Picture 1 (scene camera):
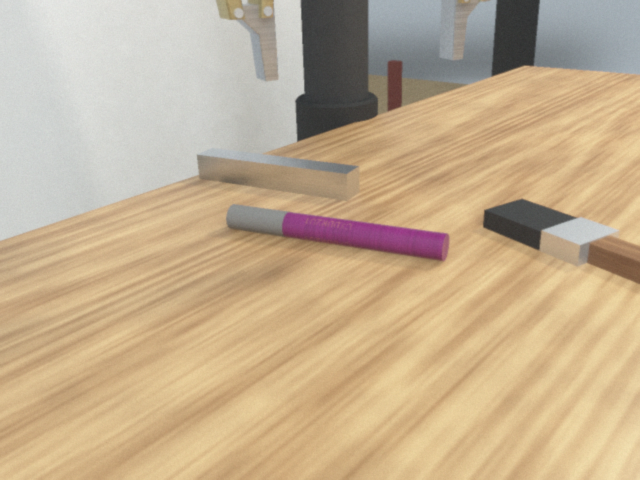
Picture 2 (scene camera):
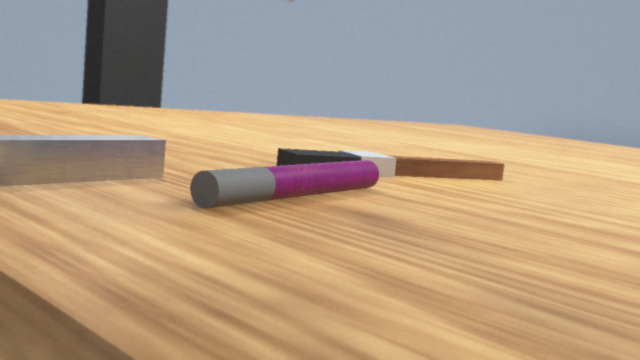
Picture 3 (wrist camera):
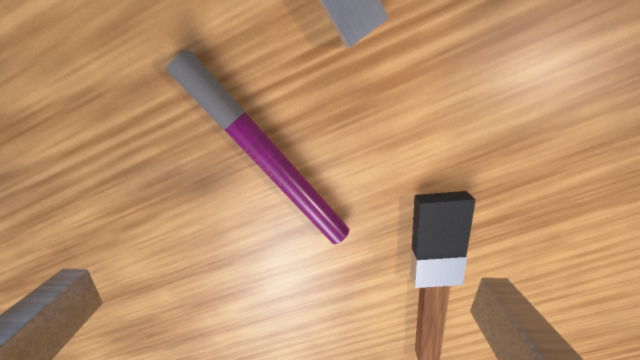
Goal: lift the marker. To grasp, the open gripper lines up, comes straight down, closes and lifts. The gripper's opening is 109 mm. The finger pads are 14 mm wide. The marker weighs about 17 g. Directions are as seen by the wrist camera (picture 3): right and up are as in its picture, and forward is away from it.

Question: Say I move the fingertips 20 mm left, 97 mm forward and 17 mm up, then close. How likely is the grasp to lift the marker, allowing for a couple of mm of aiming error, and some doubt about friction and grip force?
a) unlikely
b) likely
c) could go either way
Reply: c

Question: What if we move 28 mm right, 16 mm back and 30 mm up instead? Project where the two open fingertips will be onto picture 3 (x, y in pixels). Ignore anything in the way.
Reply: (157, 184) and (638, 194)

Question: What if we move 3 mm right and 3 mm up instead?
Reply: (106, 276) and (486, 284)
